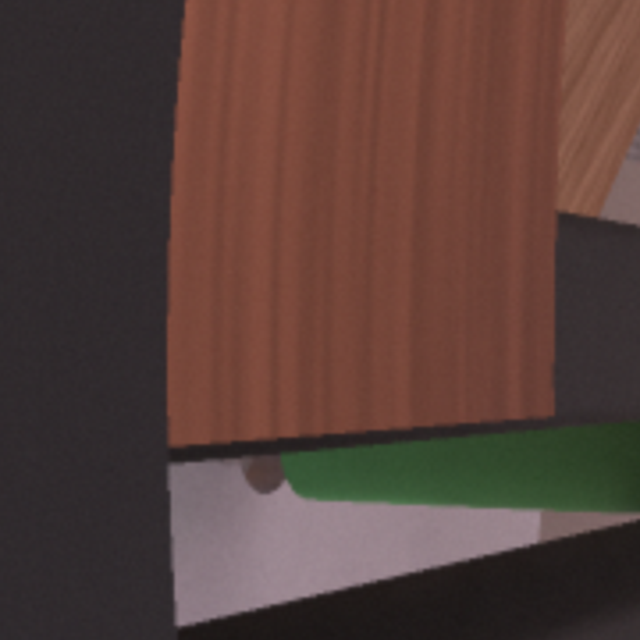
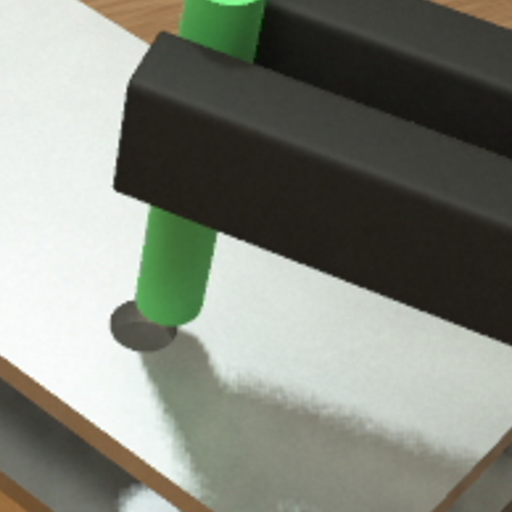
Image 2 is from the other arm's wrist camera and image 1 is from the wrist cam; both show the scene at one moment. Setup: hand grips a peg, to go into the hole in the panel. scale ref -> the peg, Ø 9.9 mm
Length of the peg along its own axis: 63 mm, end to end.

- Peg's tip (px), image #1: [310, 446]
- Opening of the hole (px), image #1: [266, 441]
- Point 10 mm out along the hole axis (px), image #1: [347, 445]
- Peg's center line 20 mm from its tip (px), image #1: [484, 452]
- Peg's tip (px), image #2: [169, 299]
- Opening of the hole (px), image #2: [143, 325]
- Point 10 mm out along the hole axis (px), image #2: [147, 281]
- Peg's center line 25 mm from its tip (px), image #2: [190, 184]
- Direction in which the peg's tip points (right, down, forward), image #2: [-0.06, 0.63, 0.77]
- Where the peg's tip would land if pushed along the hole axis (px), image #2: [165, 333]
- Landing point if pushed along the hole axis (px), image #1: [247, 444]
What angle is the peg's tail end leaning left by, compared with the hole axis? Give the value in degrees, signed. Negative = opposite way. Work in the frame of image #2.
-2
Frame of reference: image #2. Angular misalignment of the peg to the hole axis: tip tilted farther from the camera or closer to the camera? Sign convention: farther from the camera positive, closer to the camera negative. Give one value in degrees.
1
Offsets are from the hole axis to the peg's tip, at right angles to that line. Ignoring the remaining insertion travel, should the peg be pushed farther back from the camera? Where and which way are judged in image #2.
Yes.
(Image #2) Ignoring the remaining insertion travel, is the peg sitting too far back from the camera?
No.
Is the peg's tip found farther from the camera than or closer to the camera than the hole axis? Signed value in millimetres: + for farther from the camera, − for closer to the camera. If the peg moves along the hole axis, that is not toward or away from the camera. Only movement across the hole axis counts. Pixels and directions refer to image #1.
-3.4
